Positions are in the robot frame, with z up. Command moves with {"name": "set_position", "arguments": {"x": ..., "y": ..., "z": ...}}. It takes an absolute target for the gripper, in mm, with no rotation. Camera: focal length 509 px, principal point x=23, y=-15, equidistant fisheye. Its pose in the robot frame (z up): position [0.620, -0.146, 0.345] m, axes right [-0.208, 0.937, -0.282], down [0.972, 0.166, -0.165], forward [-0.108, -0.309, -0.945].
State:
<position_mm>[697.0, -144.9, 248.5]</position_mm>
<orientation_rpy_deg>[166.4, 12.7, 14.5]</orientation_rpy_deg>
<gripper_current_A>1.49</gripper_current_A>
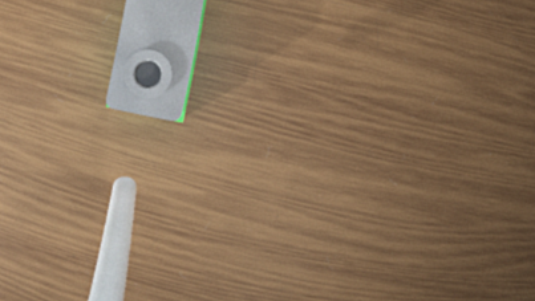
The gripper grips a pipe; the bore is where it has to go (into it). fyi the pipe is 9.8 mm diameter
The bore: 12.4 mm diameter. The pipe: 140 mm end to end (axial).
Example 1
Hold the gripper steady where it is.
{"name": "set_position", "arguments": {"x": 697.0, "y": -144.9, "z": 248.5}}
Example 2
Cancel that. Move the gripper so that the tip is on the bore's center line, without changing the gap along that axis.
{"name": "set_position", "arguments": {"x": 648.3, "y": -147.0, "z": 248.5}}
